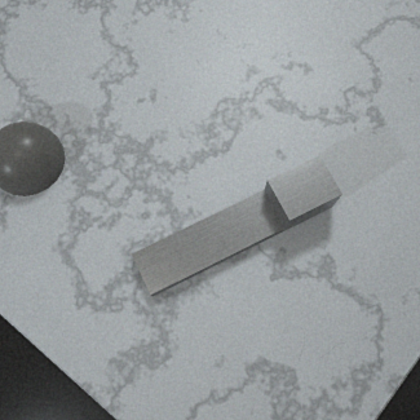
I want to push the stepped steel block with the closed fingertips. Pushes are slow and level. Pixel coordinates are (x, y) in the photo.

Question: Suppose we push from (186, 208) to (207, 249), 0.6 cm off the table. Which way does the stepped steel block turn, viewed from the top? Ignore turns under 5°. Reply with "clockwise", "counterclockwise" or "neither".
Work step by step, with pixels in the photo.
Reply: In the photo, it goes mostly down.
The center of mass is at (258, 216).
The push's line passes left of the center of mass.
Pushing down, left of the center of mass, turns it counterclockwise.
Answer: counterclockwise
